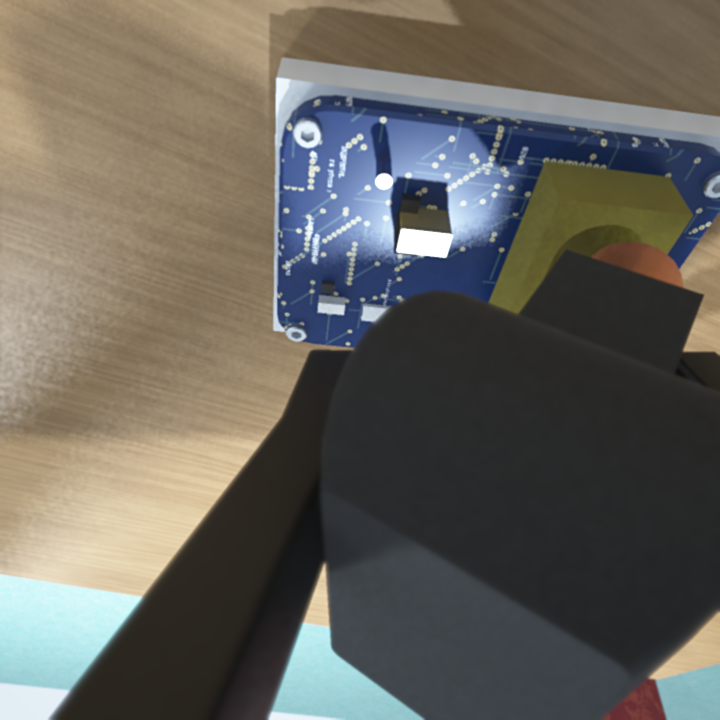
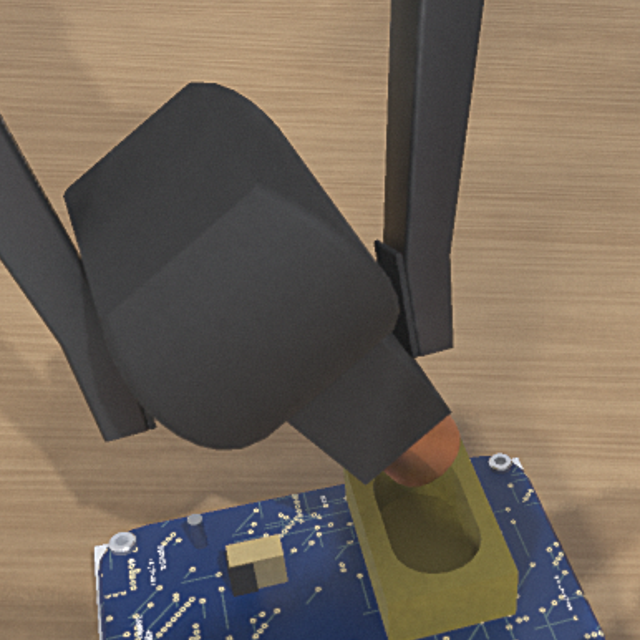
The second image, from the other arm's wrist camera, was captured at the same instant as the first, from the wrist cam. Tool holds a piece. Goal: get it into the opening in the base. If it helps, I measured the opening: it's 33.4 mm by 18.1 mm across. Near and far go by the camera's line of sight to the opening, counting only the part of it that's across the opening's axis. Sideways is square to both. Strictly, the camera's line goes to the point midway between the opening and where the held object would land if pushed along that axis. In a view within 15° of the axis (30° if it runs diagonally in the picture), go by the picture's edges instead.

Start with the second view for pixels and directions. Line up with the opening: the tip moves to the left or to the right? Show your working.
Tip at [413, 430], opening at [425, 511]
Gap along the axis ≈ 15.4 mm
Pushed straight in, it lands at [415, 484]
Its miss has a component of 9.7 px to the left
Scale that way ≈ 4.85 px/mm
Offset = 9.7 / 4.85 = 2.0 mm
So: Right
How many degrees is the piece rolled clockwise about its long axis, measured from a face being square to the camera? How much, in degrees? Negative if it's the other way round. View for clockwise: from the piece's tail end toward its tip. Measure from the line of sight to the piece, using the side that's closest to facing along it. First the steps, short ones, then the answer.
Across its tip, its midline runs from [384, 455] to [442, 405]
Square to the camera, that would run from [386, 458] to [439, 402]
So it's rolled about 10° clockwise
So: 10
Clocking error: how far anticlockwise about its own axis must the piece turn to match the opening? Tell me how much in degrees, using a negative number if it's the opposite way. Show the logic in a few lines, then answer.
Across its tip, its midline runs from [384, 455] to [442, 405]
Matched to the opening, that would run from [382, 452] to [444, 408]
So it's rolled about 8° anticlockwise
So: -8
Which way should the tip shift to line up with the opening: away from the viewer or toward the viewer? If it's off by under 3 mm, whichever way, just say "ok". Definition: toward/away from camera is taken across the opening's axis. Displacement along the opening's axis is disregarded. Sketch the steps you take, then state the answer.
The second view: tip at [413, 430], opening at [425, 511]
The first view: tip at [618, 313], opening at [581, 290]
Let g be the gap along the axis, d the offset away from the second view's camera, and s the offset to the right in the second view
s ≈ -2.0 mm
In the second view it looks 16.2 mm out along the axis: 0.68 g + 0.74 d + 0.01 s = 16.2
In the first view it looks 6.4 mm out along the axis: 0.71 g - 0.45 d + 0.53 s = 6.4
Solving: g = 15.4 mm, d = 7.8 mm
So: Toward
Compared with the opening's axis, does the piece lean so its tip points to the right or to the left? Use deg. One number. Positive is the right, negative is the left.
32
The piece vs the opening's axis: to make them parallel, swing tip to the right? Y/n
No
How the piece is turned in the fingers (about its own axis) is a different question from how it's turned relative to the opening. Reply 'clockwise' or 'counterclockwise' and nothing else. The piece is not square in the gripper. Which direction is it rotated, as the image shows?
clockwise
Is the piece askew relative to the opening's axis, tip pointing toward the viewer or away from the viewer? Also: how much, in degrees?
Away, 8°
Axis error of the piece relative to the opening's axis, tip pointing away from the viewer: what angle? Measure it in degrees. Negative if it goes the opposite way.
8
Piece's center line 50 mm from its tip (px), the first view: [510, 514]
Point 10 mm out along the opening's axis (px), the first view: [592, 323]
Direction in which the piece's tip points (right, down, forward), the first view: [0.55, -0.58, 0.60]
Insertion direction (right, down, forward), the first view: [0.02, -0.75, 0.66]
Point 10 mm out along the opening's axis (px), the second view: [424, 476]
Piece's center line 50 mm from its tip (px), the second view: [245, 276]
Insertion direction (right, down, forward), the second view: [-0.05, 0.74, 0.67]
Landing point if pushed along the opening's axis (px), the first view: [596, 260]
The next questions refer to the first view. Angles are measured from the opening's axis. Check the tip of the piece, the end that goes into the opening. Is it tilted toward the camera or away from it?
Away from it
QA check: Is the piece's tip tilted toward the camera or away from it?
The tip is tilted 22° away from the camera.
